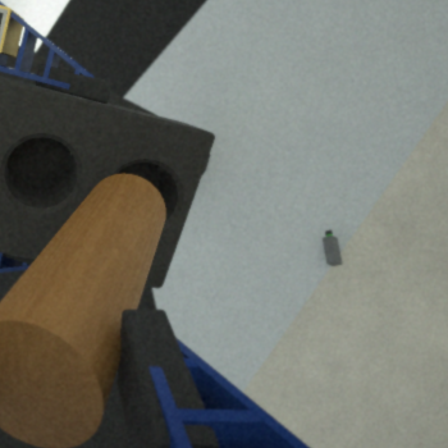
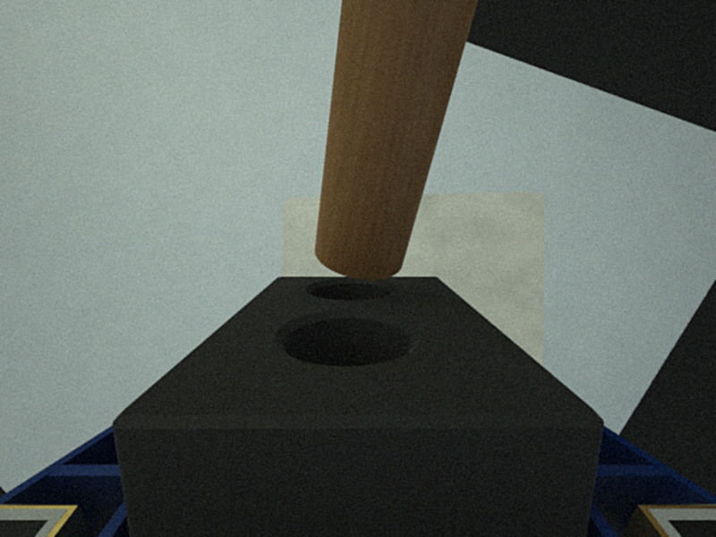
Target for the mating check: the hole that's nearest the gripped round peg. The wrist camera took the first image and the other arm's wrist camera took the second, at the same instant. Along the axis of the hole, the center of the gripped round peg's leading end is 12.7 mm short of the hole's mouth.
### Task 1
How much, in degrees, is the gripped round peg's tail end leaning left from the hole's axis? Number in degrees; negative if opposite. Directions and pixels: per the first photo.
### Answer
+23.0
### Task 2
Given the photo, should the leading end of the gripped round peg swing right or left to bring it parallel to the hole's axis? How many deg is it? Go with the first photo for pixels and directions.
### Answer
left, 23.0°
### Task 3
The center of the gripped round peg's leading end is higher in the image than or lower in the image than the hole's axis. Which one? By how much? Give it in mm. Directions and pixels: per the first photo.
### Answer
lower, 0.4 mm
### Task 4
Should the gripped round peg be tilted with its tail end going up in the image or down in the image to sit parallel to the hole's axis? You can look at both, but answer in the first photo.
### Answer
up
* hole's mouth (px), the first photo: (142, 199)
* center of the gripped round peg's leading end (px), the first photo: (125, 210)
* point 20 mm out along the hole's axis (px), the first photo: (157, 216)
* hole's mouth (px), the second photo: (351, 287)
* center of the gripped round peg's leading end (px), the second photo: (359, 254)
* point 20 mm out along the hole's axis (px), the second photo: (350, 228)
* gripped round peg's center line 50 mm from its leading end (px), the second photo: (396, 64)
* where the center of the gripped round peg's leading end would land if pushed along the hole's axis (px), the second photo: (359, 294)
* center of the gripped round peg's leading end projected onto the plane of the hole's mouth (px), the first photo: (118, 200)
